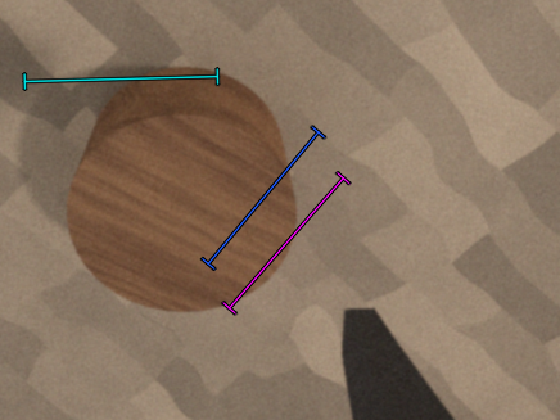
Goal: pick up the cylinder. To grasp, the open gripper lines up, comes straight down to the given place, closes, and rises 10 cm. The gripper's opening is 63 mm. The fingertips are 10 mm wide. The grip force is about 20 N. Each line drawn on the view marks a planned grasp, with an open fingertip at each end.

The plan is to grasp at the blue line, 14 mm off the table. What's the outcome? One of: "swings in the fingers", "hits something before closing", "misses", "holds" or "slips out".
hits something before closing
